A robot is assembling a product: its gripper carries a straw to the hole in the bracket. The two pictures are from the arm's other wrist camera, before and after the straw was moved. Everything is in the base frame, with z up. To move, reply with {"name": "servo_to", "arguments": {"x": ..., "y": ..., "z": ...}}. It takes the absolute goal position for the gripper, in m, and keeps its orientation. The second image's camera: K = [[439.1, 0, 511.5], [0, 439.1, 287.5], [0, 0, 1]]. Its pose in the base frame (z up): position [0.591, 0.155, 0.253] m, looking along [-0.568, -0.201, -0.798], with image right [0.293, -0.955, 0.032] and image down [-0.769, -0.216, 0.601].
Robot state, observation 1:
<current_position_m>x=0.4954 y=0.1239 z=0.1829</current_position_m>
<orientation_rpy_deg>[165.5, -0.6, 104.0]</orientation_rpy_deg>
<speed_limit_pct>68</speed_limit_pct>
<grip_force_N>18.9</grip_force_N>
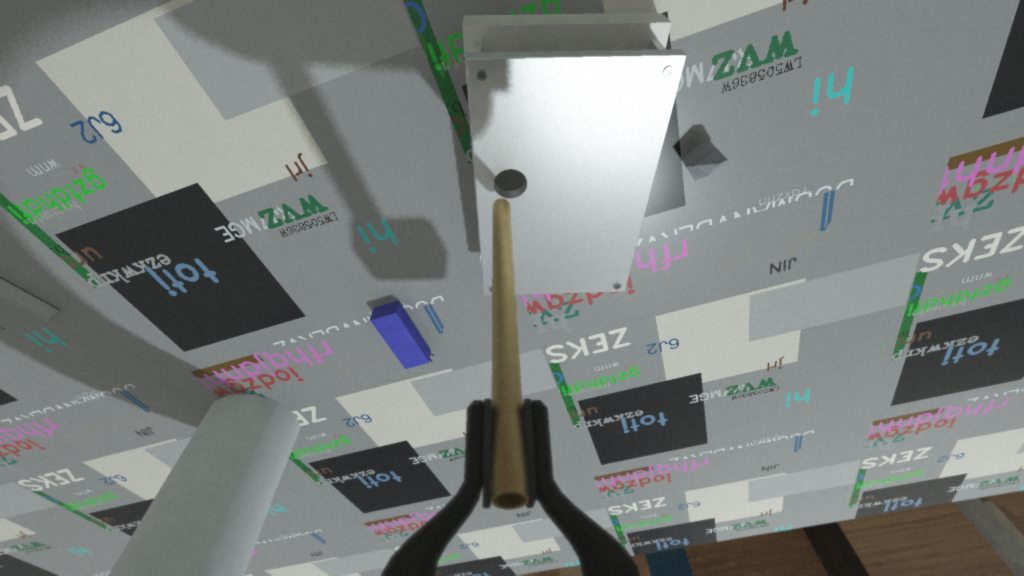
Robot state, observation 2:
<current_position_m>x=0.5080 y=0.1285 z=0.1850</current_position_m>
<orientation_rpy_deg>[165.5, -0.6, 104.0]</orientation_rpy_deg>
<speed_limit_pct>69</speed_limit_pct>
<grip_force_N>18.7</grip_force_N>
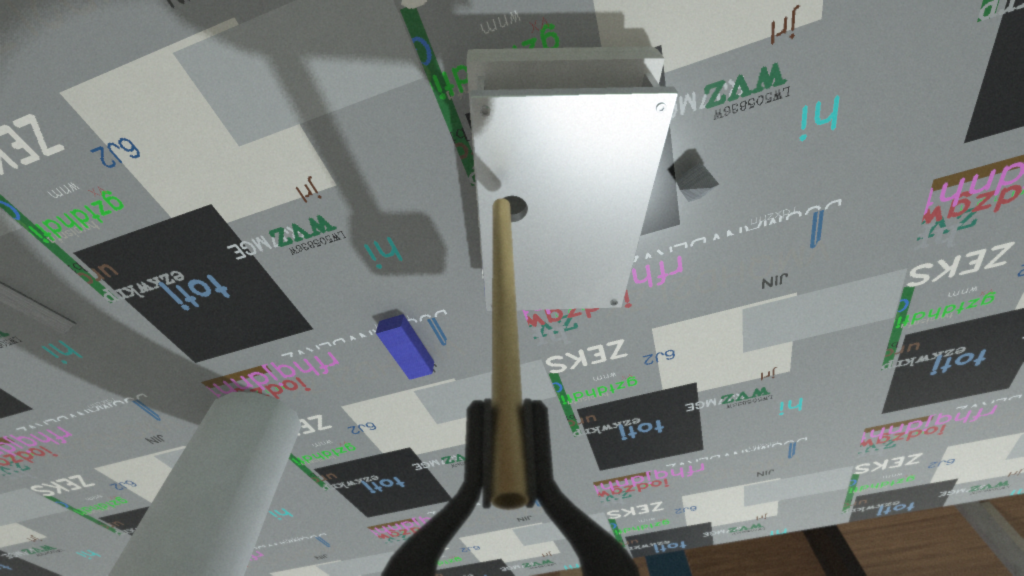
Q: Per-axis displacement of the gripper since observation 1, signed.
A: x=0.0126 y=0.0046 z=0.0021

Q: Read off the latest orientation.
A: [165.5, -0.6, 104.0]

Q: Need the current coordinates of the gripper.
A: x=0.5080 y=0.1285 z=0.1850
